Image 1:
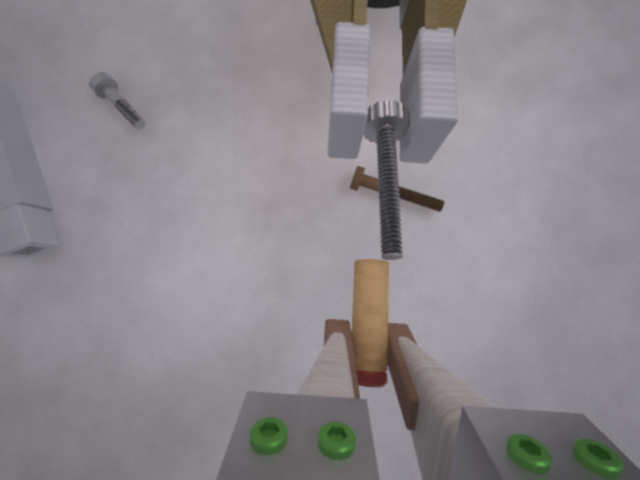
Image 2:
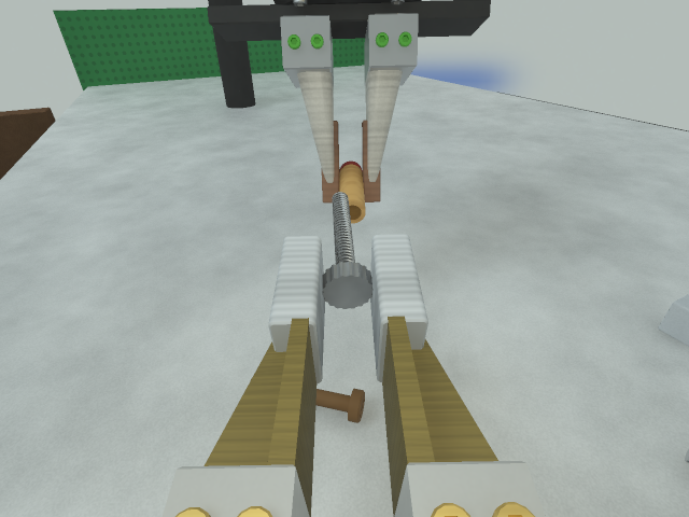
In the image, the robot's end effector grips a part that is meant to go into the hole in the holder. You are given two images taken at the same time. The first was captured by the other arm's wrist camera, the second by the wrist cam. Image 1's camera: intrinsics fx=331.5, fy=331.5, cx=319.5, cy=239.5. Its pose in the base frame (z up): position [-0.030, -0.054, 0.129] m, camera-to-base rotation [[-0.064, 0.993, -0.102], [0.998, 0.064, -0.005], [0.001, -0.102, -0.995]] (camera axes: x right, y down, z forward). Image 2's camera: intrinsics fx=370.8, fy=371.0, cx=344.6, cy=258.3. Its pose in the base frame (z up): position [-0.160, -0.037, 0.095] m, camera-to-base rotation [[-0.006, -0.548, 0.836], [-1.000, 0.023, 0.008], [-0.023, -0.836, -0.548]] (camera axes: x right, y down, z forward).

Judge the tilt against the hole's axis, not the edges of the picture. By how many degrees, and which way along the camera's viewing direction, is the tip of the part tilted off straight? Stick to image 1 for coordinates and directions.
2° toward the camera
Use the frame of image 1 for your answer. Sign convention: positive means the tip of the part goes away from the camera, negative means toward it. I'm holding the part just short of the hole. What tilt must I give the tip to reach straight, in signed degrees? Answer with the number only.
2
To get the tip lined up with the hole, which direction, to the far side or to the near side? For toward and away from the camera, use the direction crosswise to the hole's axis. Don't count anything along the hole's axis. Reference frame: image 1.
Far side
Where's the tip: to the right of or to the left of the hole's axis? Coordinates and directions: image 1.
Right
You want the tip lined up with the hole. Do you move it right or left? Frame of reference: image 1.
Left
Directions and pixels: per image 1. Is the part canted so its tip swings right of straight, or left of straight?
Right
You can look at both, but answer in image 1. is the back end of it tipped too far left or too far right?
left
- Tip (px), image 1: (392, 257)
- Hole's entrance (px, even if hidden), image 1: (371, 262)
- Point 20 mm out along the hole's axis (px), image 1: (373, 197)
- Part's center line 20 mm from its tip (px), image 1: (388, 189)
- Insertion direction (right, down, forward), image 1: [-0.06, 0.97, -0.24]
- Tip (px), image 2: (340, 198)
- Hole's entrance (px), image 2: (352, 212)
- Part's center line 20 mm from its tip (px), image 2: (343, 234)
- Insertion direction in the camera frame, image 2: [-0.01, -0.66, 0.75]
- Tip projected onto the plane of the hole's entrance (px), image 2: (340, 197)
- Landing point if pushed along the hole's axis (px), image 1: (392, 259)
